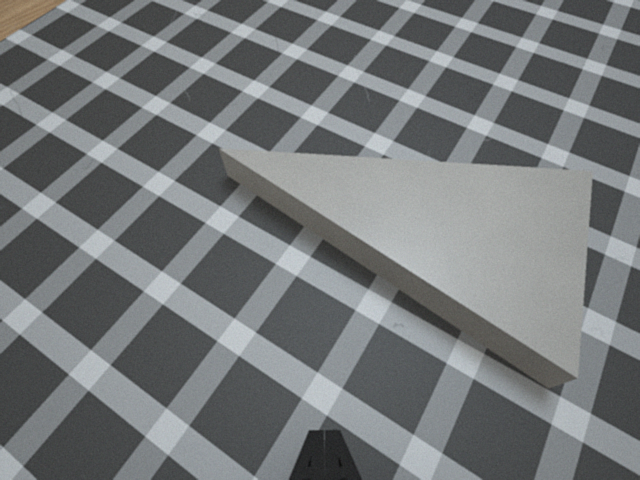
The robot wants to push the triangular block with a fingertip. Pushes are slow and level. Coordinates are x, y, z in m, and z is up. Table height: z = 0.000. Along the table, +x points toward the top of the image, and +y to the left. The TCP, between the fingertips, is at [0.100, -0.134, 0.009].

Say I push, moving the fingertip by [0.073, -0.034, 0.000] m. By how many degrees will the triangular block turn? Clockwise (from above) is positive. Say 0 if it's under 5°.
18
